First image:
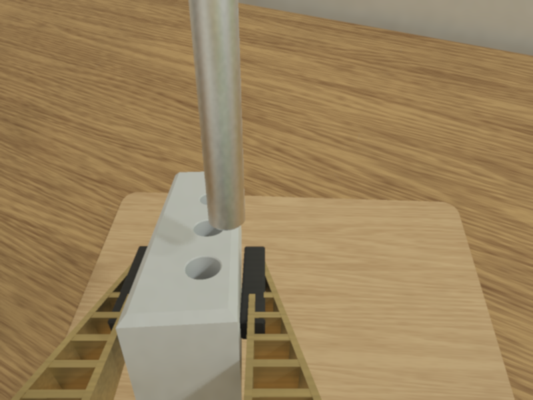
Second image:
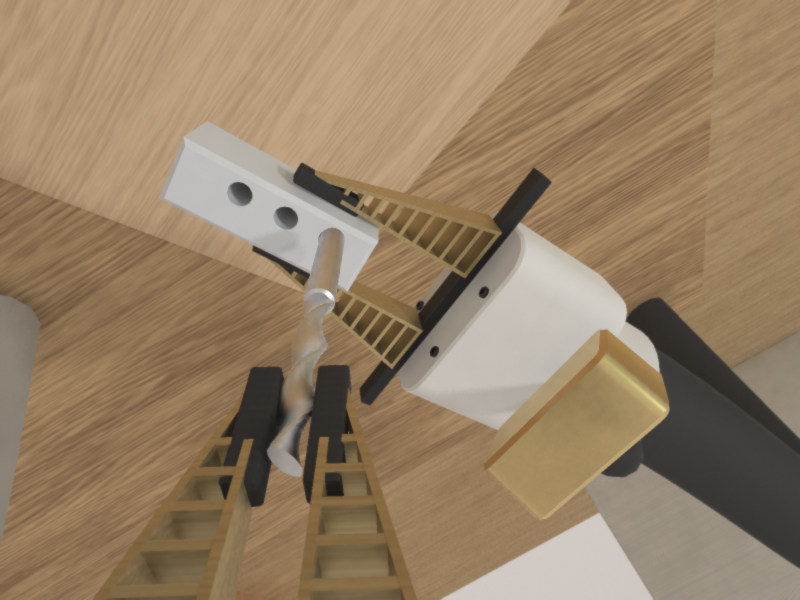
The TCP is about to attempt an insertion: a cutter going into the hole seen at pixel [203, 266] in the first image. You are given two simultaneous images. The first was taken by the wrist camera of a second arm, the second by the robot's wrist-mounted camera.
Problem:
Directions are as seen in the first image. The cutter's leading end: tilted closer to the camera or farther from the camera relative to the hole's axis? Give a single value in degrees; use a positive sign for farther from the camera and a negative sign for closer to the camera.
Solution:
0.0
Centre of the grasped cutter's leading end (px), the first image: [227, 222]
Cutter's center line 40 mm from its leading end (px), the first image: [215, 30]
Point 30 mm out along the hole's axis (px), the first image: [190, 149]
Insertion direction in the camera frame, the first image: [0.00, 0.88, 0.47]
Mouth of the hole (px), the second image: [329, 241]
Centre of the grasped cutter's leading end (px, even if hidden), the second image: [332, 238]
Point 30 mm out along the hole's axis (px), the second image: [321, 277]
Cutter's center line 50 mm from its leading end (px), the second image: [317, 311]
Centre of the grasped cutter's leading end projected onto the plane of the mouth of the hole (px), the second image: [335, 225]
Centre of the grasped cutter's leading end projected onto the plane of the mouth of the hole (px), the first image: [229, 263]

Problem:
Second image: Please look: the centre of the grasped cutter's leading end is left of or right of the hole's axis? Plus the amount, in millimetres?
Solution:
Right, 1 mm

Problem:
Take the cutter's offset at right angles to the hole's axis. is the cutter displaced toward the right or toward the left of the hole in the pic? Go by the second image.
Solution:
toward the right
